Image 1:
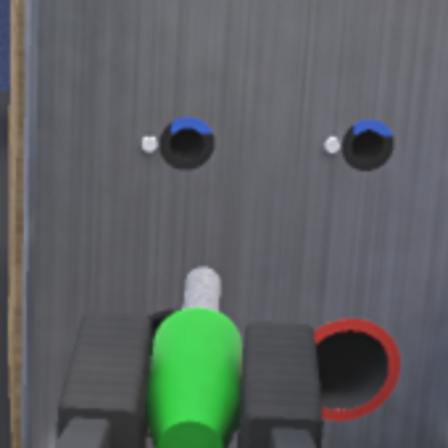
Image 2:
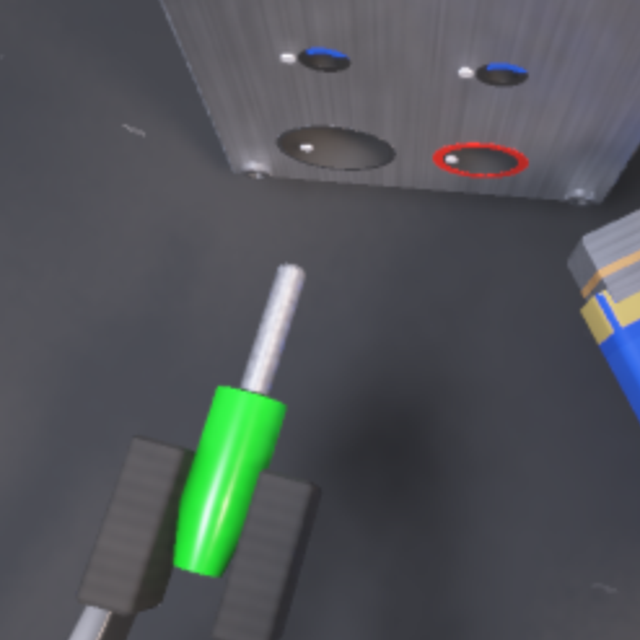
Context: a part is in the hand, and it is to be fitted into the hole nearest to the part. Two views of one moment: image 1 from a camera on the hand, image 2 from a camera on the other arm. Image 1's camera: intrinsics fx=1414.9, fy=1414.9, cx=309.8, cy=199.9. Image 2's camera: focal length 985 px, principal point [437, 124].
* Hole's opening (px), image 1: [187, 143]
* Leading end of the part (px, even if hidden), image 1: [203, 280]
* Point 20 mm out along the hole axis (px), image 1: [208, 195]
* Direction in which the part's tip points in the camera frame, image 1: [-0.04, -0.34, 0.94]
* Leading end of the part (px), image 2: [293, 267]
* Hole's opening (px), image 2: [324, 60]
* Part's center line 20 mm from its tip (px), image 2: [247, 412]
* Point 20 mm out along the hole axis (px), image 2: [307, 193]
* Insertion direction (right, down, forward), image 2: [0.07, -0.92, 0.39]
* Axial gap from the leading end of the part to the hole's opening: 28 mm
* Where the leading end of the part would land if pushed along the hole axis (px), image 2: [317, 82]
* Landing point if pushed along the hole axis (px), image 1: [173, 197]
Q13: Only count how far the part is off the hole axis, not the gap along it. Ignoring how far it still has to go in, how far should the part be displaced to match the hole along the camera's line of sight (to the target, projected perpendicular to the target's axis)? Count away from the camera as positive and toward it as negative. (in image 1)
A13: -7 mm
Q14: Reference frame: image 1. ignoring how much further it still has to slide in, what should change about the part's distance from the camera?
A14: make it closer
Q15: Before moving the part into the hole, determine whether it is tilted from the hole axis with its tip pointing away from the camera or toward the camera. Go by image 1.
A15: Away
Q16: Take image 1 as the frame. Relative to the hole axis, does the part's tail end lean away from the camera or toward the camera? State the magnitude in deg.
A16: 4° toward
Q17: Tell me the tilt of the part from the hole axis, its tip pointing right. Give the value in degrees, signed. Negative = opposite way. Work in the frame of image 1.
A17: 9
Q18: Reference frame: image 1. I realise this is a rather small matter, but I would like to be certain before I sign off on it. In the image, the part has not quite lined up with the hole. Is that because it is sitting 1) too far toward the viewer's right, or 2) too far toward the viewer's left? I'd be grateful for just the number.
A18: 2
